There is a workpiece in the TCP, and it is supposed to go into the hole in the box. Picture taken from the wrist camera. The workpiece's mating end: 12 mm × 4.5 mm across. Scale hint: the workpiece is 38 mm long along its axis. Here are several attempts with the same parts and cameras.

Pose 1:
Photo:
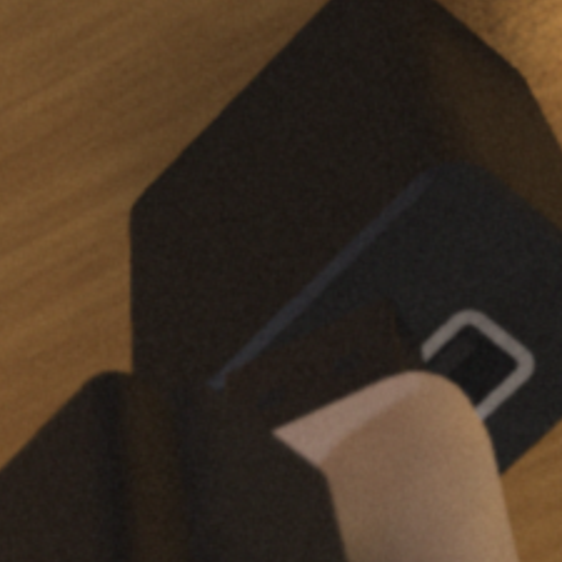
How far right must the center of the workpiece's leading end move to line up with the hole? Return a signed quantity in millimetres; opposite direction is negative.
+6

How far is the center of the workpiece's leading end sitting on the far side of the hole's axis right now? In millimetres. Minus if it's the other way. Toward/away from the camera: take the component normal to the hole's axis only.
-9

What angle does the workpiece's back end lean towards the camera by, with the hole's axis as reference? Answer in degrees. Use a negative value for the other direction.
+1

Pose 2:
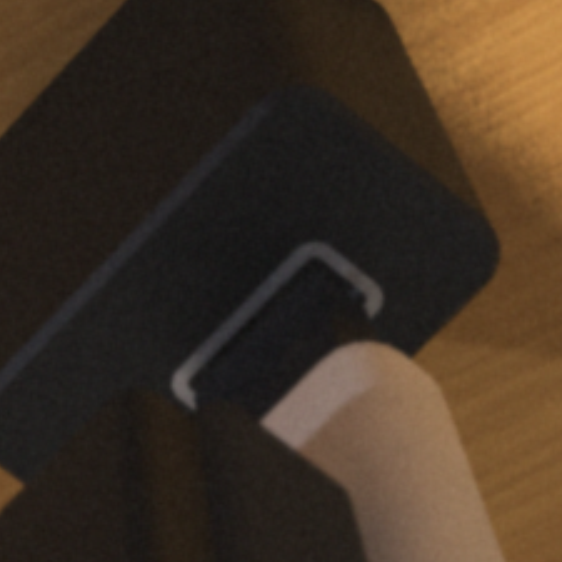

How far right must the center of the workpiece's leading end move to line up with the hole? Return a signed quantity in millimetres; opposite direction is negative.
0

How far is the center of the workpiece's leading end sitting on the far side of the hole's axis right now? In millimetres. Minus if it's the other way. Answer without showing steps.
0

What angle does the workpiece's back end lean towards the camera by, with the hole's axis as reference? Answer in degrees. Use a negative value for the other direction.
0

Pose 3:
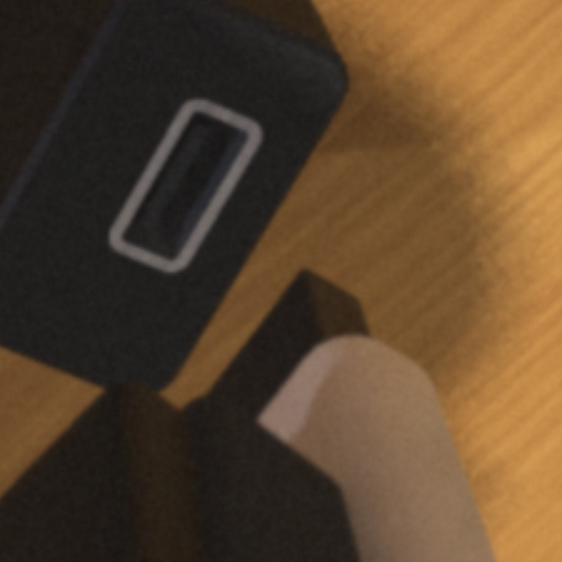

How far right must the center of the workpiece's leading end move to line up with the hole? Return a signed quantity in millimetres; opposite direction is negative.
-3

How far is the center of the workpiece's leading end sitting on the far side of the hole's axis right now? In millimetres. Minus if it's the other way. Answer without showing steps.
-2

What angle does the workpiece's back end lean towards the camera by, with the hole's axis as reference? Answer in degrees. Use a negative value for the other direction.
+3

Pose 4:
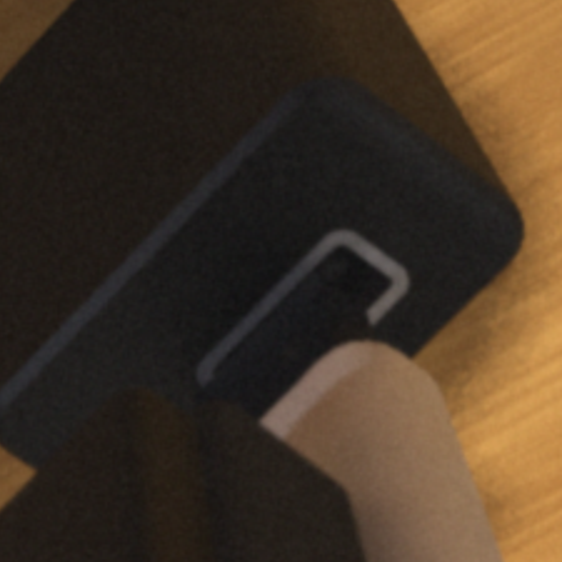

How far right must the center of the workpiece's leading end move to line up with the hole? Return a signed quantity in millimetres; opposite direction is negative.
+2

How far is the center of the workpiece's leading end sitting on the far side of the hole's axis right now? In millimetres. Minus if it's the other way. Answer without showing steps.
+1

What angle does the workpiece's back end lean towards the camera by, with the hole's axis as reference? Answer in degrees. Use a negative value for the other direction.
+5

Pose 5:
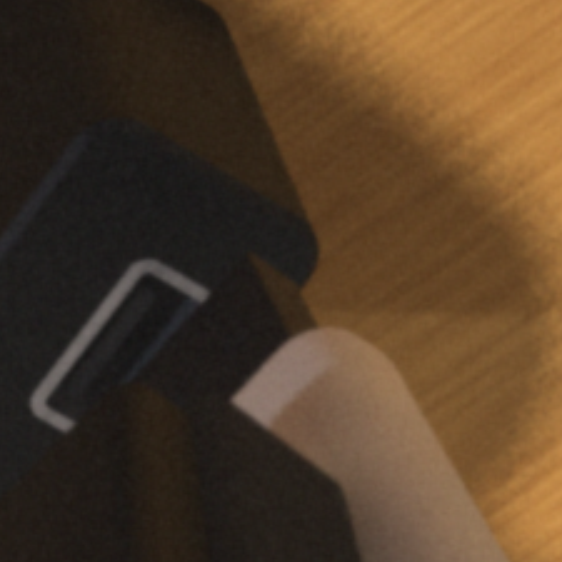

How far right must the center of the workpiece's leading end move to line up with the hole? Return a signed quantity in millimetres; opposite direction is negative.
-6

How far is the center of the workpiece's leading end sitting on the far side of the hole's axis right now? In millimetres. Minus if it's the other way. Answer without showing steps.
-6

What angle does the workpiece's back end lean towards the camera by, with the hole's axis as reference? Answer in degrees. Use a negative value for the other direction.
-3

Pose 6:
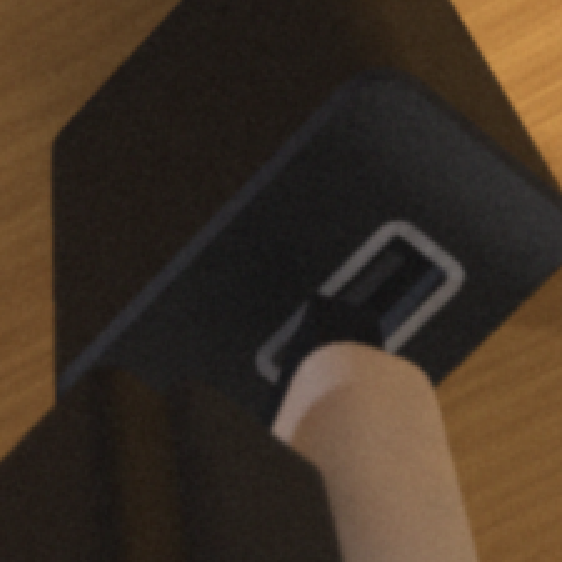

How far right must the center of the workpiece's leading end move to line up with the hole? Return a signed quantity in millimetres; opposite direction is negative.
+4

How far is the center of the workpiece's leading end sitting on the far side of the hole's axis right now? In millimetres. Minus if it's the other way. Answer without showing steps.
+1

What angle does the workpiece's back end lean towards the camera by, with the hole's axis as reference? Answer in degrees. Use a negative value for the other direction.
+5

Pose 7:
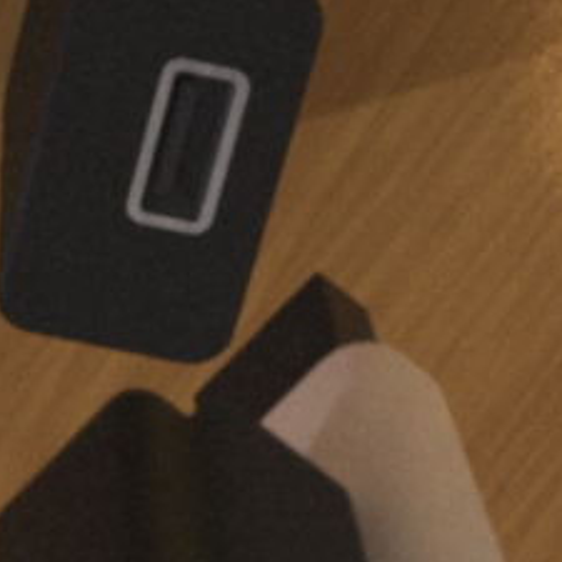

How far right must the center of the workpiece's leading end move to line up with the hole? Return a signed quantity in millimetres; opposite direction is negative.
-3

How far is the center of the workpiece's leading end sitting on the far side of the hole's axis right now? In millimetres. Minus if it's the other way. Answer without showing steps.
+2

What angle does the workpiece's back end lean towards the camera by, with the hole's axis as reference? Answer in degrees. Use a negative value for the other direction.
0

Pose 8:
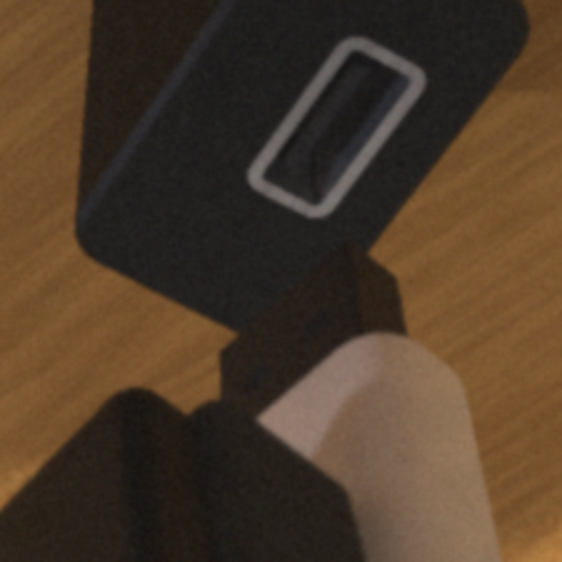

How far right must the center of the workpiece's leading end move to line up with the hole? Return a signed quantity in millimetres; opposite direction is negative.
+3

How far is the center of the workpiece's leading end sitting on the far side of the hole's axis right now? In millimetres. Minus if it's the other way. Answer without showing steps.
+3

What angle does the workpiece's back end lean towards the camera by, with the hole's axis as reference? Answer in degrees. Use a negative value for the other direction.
0
